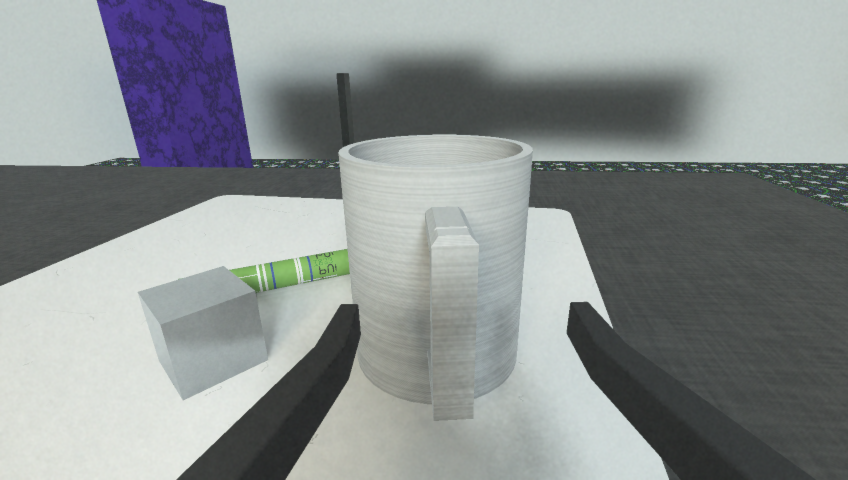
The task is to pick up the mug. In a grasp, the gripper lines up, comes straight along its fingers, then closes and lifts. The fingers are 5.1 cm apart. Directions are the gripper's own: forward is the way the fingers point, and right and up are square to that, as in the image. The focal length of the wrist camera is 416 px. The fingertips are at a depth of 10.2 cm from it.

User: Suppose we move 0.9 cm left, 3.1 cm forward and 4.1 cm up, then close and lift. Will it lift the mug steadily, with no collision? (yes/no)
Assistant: no

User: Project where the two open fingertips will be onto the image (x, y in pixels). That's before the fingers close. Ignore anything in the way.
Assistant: (335, 134) and (518, 130)

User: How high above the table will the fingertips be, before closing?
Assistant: 10.2 cm

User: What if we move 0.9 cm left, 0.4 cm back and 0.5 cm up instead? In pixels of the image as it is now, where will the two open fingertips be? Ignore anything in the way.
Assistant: (315, 313) and (535, 312)

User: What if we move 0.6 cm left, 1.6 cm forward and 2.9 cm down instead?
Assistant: (354, 373) and (521, 372)

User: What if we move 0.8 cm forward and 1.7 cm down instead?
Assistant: (368, 356) and (553, 354)

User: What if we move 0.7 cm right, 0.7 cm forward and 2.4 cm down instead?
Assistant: (394, 380) and (576, 379)
